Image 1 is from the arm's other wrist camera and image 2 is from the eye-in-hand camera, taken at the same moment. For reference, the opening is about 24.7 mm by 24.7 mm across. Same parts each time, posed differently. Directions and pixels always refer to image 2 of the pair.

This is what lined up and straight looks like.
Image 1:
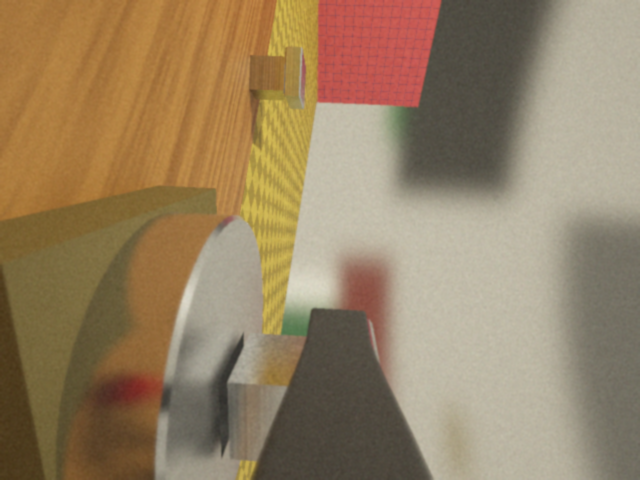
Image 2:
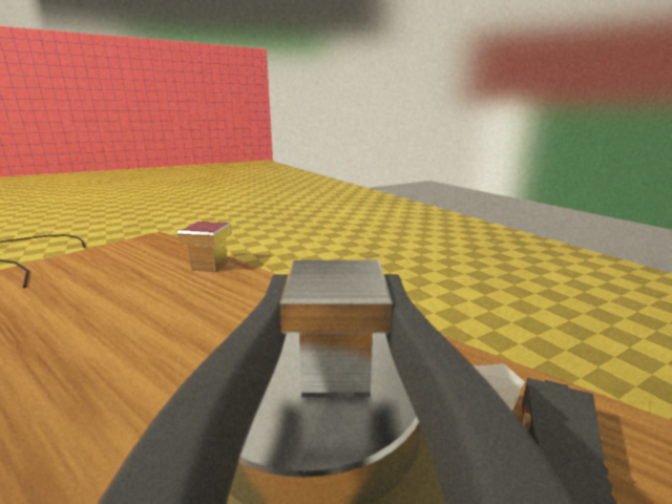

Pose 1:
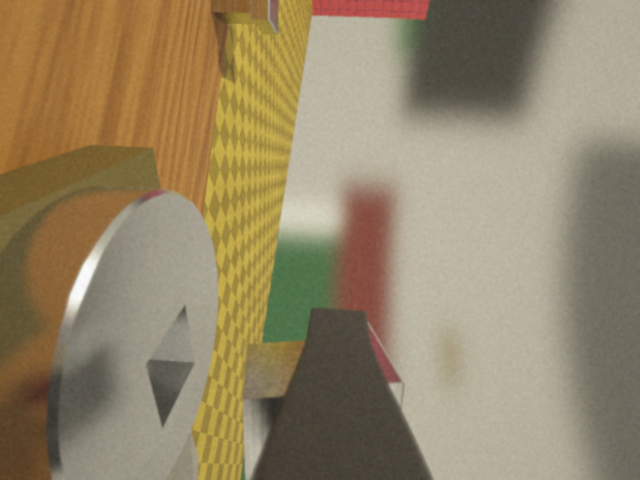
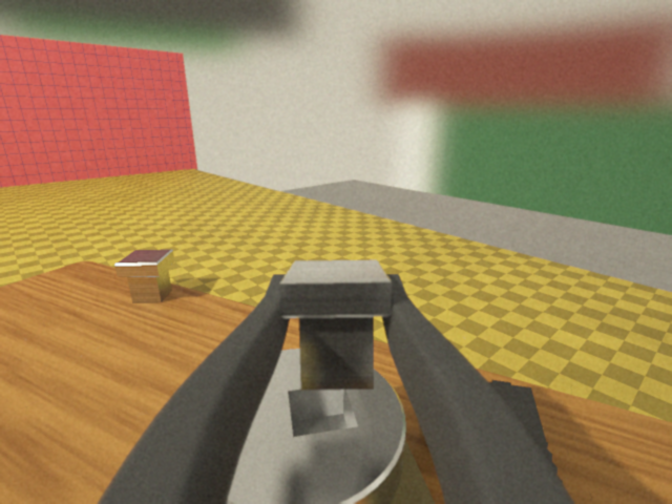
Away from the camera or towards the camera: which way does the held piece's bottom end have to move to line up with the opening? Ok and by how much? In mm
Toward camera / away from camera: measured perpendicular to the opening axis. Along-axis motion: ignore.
away, 7.7 mm
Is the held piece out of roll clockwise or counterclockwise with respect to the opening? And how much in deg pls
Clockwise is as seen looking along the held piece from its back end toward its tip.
clockwise, 12°
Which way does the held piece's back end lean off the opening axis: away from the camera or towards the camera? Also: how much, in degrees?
away, 12°
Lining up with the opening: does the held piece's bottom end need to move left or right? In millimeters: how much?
left, 6.4 mm
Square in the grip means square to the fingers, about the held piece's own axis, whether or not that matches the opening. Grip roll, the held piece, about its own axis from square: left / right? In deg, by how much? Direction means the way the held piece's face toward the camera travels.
0°
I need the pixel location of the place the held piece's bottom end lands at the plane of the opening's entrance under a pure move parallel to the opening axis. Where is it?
(337, 422)

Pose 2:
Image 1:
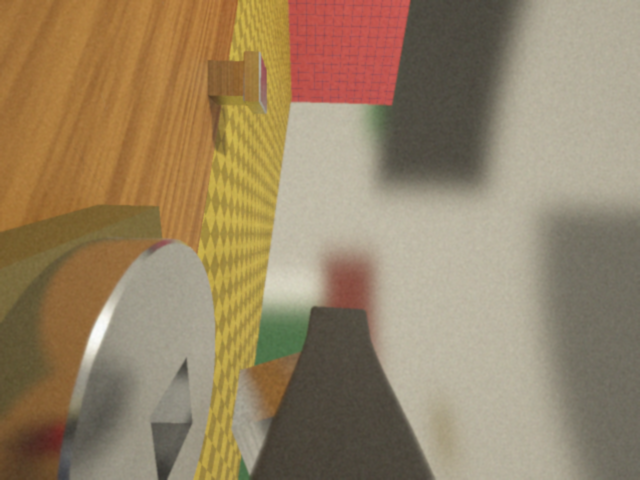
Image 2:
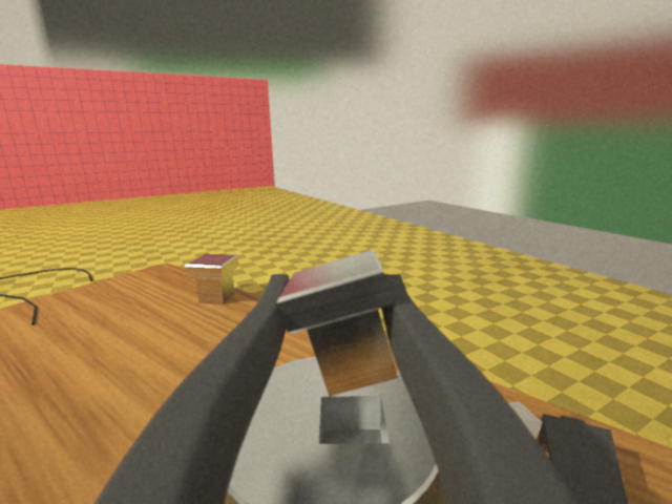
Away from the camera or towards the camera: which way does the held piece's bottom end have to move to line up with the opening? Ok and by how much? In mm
towards, 0.8 mm
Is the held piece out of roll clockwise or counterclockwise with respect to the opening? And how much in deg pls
0°
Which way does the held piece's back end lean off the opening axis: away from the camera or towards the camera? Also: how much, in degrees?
away, 6°
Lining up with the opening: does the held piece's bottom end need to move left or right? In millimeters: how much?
left, 3.6 mm
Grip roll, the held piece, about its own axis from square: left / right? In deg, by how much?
left, 1°
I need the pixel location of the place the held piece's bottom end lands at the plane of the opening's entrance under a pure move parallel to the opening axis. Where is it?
(361, 416)

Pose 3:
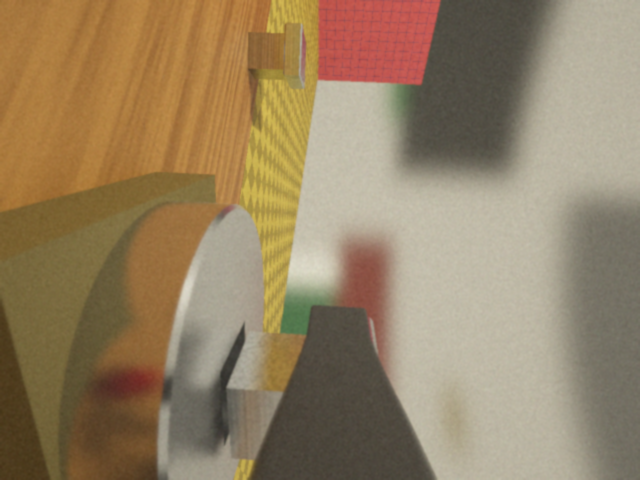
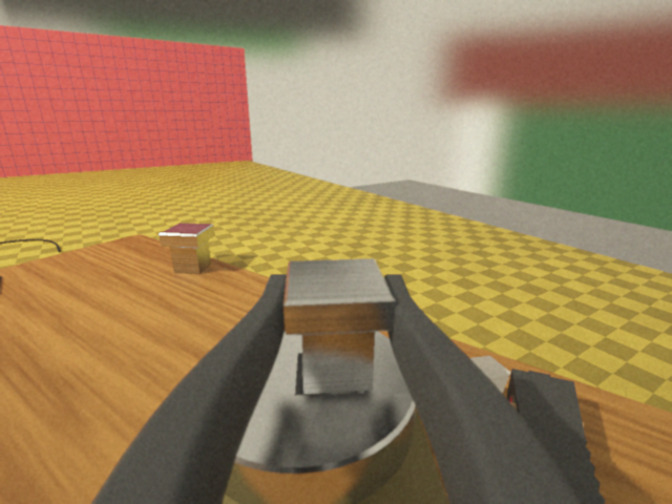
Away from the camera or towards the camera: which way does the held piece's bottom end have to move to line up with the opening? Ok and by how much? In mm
away, 1.4 mm
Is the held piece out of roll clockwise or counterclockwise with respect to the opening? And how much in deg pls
counterclockwise, 2°
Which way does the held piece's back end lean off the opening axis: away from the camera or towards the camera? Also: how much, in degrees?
0°
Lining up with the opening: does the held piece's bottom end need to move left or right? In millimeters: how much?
left, 2.8 mm
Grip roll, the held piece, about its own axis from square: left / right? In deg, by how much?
right, 5°
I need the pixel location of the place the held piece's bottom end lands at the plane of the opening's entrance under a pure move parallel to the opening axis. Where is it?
(335, 373)

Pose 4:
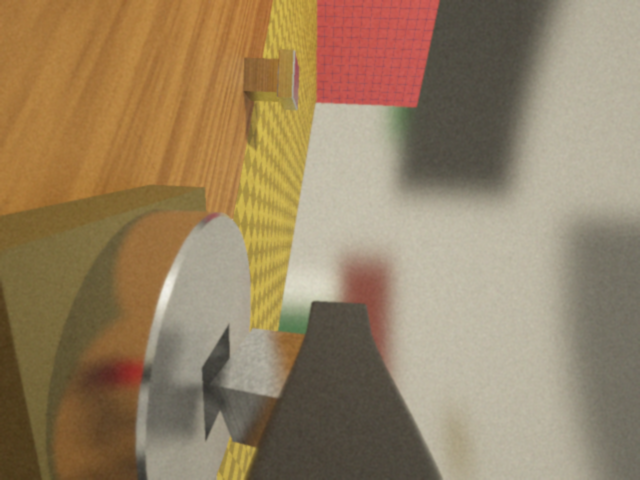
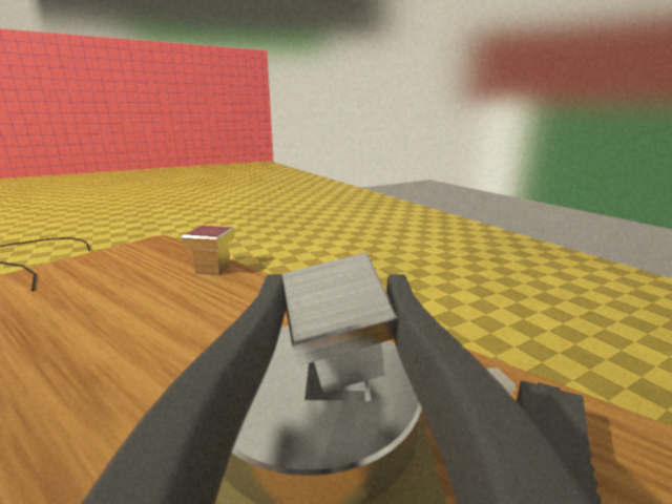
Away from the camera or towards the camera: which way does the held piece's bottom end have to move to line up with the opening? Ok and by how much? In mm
towards, 3.8 mm
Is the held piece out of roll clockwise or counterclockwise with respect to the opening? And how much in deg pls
counterclockwise, 12°
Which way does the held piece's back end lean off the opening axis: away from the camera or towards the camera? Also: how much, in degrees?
towards, 19°
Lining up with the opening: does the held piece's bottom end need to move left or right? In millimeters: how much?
left, 3.7 mm
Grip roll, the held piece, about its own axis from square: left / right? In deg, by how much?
right, 13°
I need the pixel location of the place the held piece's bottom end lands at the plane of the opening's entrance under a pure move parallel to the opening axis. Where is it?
(346, 371)
